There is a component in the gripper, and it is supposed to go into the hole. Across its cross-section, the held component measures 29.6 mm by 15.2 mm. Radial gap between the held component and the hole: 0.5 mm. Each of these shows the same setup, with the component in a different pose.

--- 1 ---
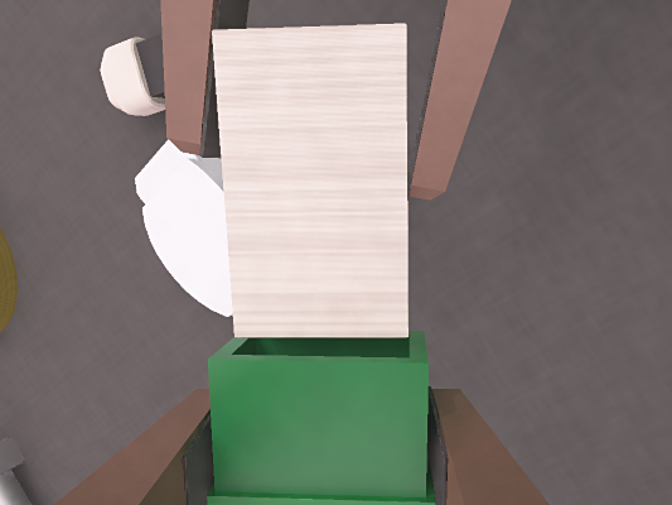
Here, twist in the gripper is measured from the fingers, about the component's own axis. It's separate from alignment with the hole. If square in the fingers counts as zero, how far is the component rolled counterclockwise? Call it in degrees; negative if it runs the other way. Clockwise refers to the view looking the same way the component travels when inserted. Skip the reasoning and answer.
+0.1

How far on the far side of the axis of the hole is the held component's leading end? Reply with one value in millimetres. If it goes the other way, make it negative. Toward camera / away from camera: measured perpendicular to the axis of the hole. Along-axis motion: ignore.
-0.2

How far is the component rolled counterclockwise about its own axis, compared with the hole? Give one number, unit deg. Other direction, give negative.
-0.4

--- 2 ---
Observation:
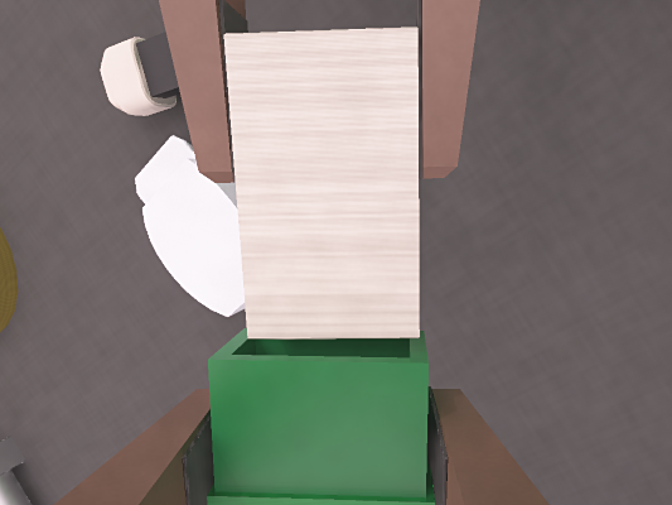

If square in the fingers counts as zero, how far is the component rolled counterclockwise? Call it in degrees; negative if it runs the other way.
0.0

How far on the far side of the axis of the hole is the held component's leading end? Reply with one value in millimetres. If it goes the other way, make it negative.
+0.8

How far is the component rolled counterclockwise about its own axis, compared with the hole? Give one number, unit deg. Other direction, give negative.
0.0
